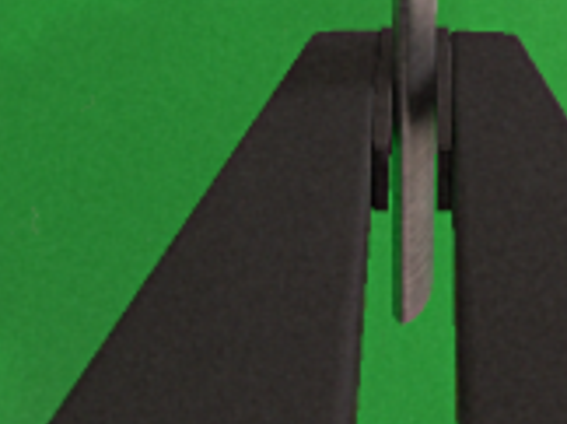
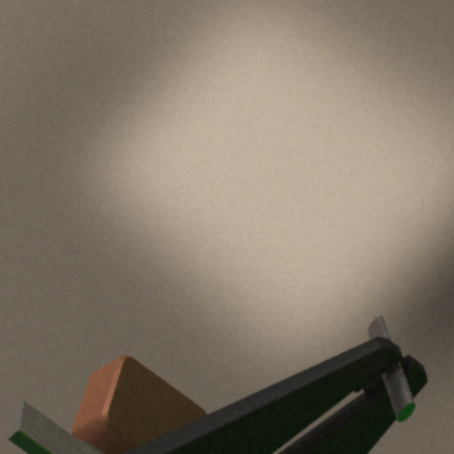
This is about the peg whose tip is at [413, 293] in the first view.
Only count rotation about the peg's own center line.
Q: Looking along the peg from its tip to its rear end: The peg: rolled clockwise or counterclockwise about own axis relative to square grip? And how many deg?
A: counterclockwise, 15°
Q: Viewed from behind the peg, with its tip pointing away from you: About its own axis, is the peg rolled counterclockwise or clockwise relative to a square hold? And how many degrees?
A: clockwise, 15°
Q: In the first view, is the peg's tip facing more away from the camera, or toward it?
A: away
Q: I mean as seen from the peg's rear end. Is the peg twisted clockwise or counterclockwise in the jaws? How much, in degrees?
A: clockwise, 15°
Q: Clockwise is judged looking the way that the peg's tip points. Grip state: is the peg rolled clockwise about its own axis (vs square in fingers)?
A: yes
